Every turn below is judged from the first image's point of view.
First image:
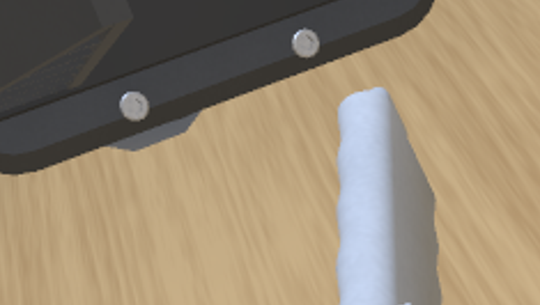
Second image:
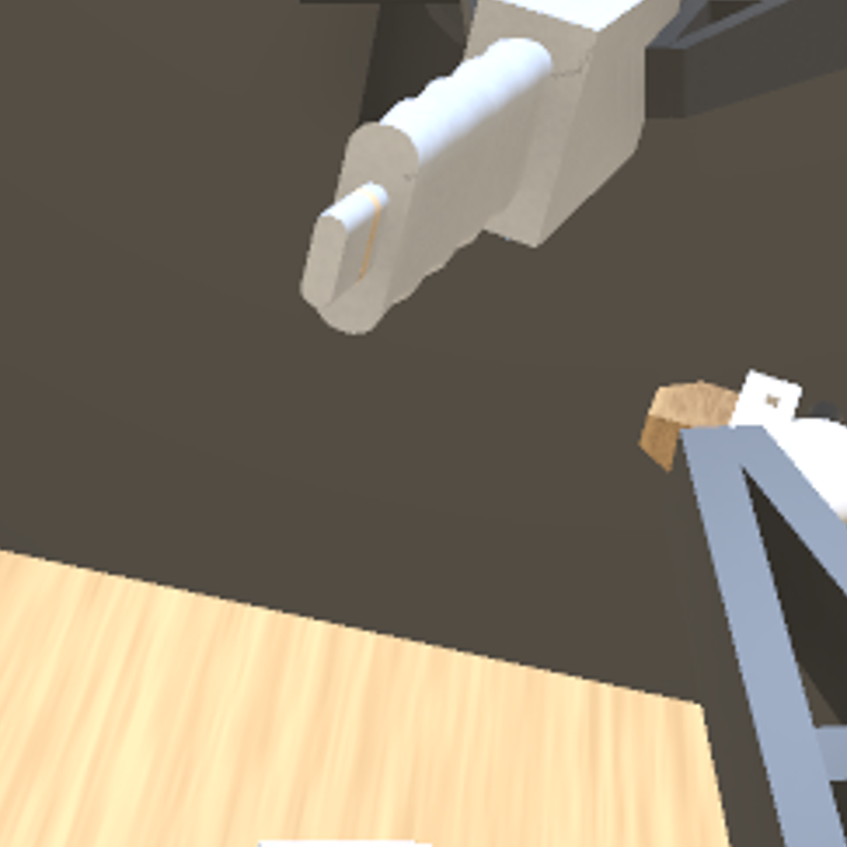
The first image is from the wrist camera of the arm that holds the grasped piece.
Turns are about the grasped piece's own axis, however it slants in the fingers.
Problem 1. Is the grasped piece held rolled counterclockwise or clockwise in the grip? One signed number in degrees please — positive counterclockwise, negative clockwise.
17.1

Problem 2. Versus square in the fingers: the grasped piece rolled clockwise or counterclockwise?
counterclockwise
